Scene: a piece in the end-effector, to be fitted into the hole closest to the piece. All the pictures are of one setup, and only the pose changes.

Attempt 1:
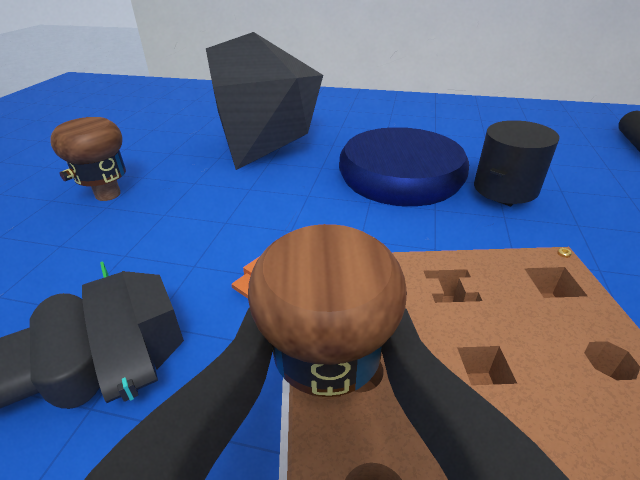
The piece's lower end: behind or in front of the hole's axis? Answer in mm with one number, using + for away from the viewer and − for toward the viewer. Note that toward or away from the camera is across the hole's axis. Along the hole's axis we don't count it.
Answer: -5.3
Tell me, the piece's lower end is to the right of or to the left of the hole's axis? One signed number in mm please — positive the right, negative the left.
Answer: -8.7
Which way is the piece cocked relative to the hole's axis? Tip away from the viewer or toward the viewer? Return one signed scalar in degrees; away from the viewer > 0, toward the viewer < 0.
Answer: +2
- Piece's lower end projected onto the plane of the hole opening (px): (327, 383)

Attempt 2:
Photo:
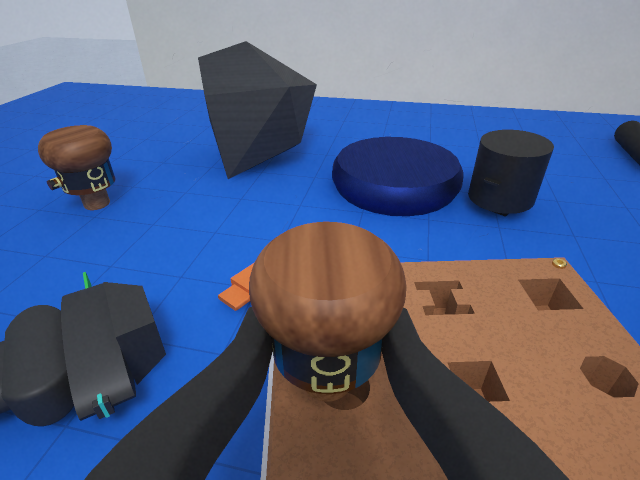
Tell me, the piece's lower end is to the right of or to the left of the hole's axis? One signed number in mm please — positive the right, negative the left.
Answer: -4.6
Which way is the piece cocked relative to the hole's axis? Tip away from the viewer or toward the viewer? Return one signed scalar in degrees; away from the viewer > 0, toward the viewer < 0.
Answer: 0
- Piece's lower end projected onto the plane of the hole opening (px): (327, 385)

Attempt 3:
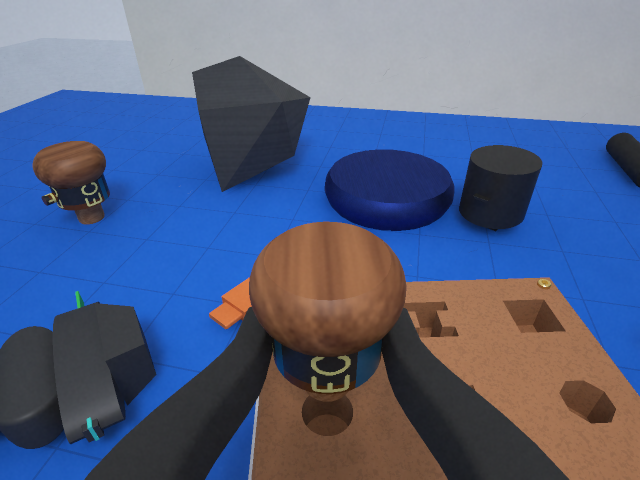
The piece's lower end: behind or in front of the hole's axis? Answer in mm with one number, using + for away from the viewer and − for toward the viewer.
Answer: +2.9
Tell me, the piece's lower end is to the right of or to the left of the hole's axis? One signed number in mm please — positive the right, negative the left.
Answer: -0.1
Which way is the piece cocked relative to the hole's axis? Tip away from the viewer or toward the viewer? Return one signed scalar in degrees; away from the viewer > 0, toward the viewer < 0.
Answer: 0
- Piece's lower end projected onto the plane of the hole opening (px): (326, 401)

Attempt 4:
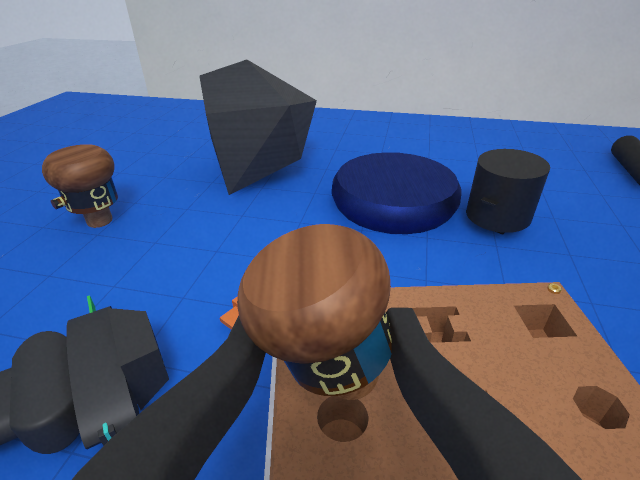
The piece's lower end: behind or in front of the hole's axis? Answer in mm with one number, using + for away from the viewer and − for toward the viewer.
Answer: +4.0
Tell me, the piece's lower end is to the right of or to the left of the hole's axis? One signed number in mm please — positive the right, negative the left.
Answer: +2.6
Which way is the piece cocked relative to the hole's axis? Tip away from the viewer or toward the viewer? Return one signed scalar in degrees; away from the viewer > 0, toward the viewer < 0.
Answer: +3
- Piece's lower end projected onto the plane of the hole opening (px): (352, 404)

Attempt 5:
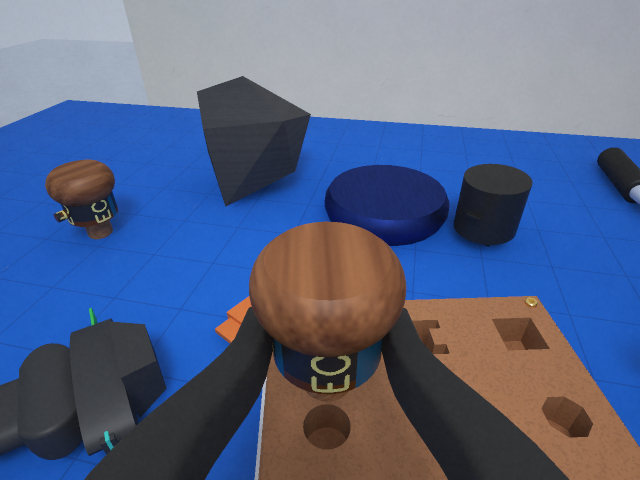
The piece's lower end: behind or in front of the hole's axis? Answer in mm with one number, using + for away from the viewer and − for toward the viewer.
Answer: 0.0
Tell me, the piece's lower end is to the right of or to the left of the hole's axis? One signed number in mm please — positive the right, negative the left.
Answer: 0.0
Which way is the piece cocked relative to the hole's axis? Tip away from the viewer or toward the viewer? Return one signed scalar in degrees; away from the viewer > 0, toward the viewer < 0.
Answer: 0
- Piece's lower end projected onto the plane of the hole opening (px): (326, 425)

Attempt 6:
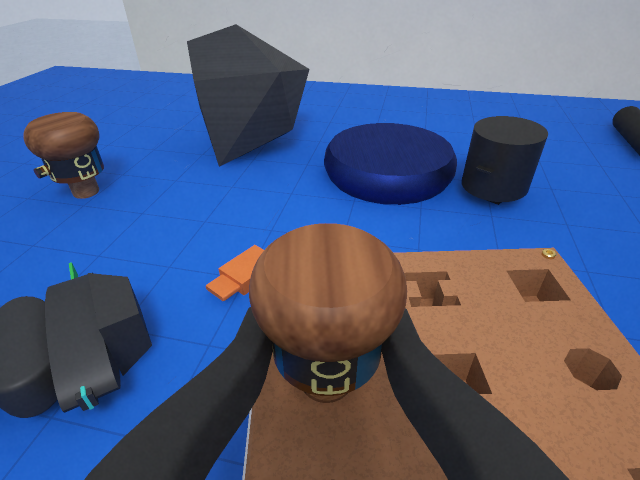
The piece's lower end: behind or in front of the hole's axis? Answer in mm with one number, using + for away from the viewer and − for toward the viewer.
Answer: -0.1
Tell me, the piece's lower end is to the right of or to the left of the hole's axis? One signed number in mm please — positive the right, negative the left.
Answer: +0.1
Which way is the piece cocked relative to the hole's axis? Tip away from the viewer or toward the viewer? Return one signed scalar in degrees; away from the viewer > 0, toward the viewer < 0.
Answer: 0
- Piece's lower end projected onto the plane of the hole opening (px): (326, 378)

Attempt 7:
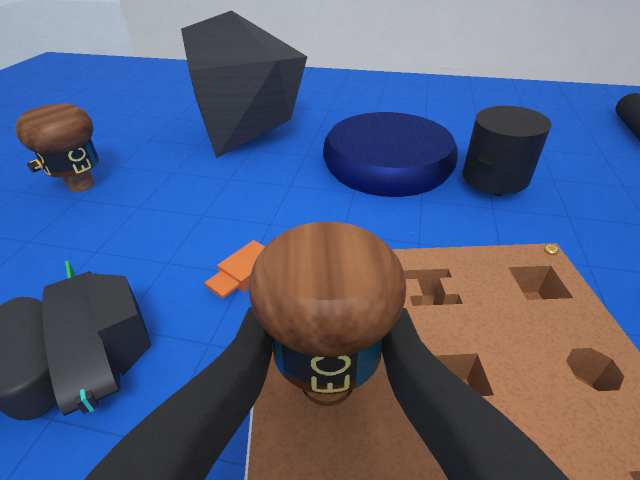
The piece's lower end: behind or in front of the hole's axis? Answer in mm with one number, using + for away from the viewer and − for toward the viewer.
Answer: 0.0
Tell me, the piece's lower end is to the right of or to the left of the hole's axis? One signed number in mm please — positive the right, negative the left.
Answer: -0.1
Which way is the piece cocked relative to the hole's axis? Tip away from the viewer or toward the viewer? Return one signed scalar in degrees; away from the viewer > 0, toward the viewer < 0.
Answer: -4
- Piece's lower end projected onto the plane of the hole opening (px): (327, 380)

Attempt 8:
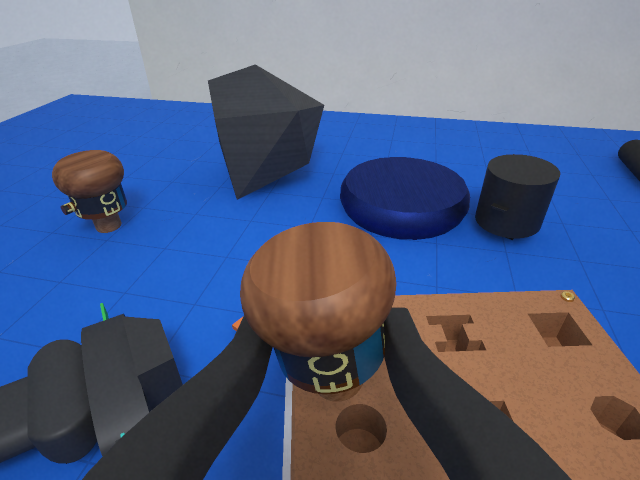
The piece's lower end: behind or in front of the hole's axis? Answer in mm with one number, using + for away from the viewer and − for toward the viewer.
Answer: +4.2
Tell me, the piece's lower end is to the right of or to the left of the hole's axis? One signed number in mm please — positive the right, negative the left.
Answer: -7.1
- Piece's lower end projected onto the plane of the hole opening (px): (337, 411)
